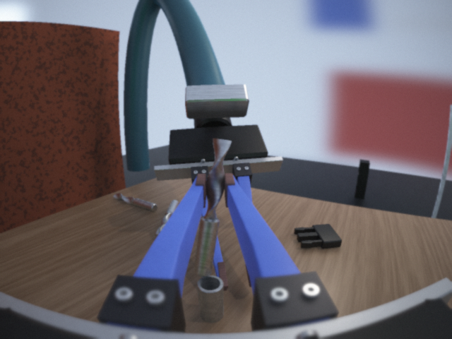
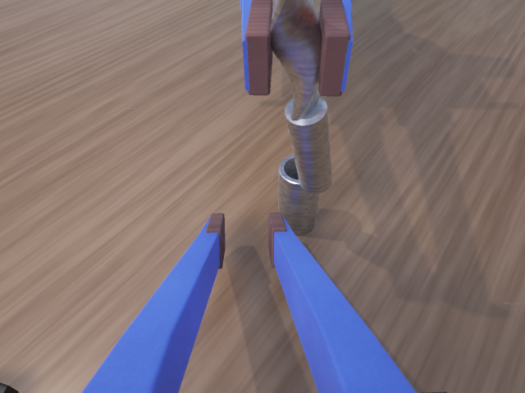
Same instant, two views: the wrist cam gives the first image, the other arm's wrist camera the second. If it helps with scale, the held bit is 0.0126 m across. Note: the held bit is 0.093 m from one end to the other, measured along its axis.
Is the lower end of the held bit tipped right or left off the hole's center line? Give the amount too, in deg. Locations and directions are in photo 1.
10° left
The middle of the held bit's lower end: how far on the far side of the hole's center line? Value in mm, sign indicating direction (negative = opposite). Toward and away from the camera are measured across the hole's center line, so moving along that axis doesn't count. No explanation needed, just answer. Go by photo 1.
9
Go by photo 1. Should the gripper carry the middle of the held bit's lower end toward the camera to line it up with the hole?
Yes
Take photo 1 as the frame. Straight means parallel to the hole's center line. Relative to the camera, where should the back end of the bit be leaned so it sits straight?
Toward the camera
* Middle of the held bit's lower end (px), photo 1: [202, 273]
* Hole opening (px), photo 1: [210, 283]
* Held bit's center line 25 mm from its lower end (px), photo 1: [206, 241]
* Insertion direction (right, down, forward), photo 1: [0.00, 0.97, 0.24]
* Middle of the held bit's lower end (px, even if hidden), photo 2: [316, 181]
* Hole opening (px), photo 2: [300, 168]
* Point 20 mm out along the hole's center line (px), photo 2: [303, 128]
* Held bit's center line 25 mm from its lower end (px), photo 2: [310, 141]
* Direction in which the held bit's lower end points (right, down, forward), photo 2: [0.20, 0.50, 0.85]
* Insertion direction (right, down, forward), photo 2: [0.02, 0.68, 0.74]
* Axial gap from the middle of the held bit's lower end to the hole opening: 2 mm
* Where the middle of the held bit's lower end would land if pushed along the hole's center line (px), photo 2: [315, 184]
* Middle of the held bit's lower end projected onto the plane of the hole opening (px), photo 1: [202, 275]
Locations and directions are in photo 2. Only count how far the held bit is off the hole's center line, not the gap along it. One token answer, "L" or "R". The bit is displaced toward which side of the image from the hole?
R
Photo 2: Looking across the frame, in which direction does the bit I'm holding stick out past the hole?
To the right.
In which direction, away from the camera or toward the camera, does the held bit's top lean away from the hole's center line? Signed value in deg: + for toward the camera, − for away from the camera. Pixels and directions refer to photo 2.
14
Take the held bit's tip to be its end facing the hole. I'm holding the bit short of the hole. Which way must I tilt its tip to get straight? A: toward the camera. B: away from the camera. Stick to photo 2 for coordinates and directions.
A
